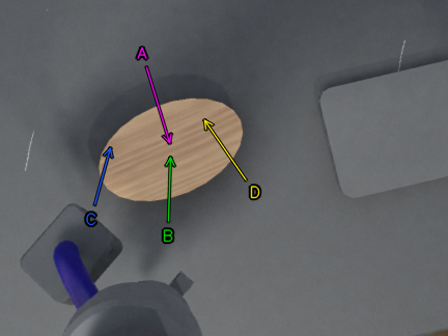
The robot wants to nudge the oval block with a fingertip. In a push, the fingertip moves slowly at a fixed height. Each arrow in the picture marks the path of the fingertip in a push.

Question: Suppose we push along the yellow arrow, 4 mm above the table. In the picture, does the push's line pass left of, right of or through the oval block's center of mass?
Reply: Right of it

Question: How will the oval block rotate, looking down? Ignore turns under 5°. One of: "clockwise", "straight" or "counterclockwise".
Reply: counterclockwise
